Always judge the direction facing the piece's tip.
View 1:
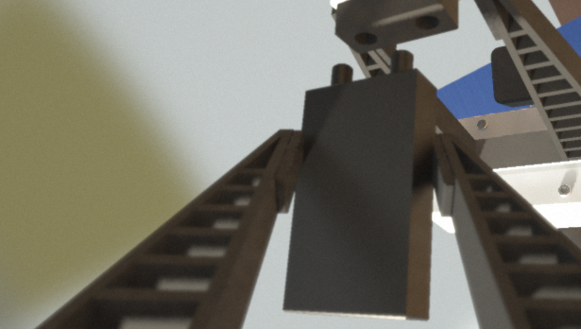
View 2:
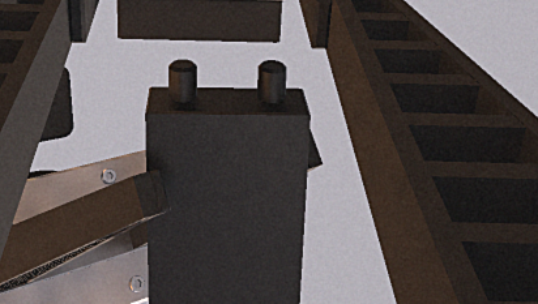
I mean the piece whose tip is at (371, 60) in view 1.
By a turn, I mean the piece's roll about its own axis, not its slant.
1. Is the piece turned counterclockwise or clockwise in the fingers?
clockwise
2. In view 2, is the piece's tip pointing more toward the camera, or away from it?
toward
